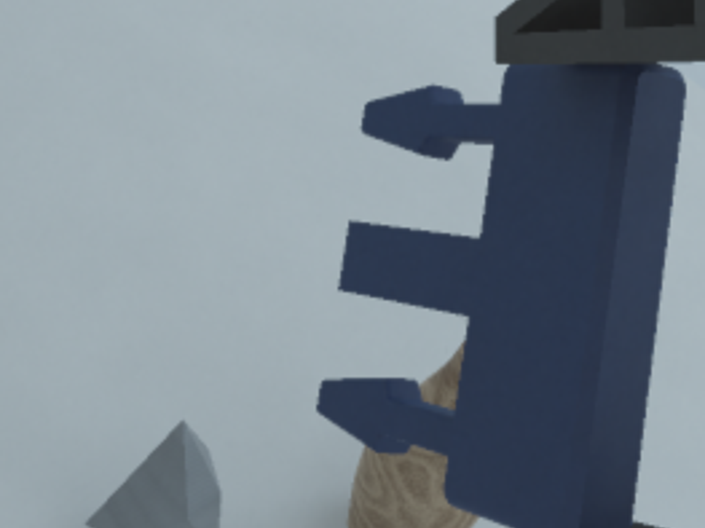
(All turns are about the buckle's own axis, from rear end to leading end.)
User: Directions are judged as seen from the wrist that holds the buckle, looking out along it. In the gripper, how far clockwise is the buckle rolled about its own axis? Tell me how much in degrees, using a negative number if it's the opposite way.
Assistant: 12

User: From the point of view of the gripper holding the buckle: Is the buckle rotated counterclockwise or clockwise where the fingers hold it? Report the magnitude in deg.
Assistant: Clockwise, 12°

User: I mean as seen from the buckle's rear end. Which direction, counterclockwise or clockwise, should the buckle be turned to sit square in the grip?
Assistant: Counterclockwise
